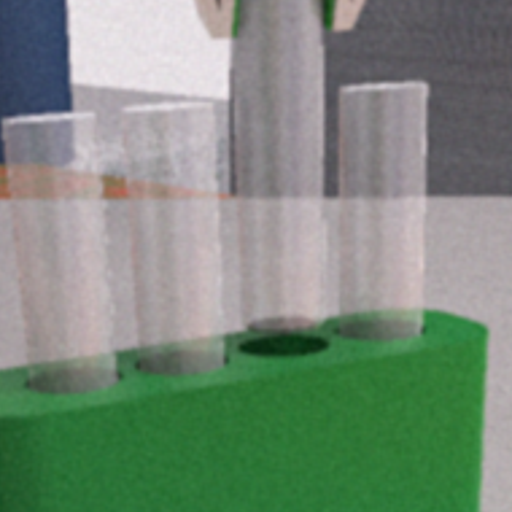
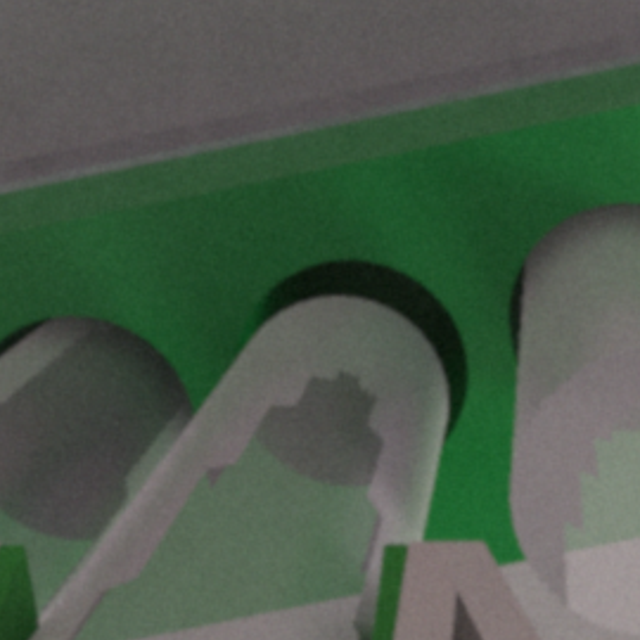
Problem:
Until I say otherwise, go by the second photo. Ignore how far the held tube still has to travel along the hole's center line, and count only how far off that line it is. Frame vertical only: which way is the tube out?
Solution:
Toward the bottom
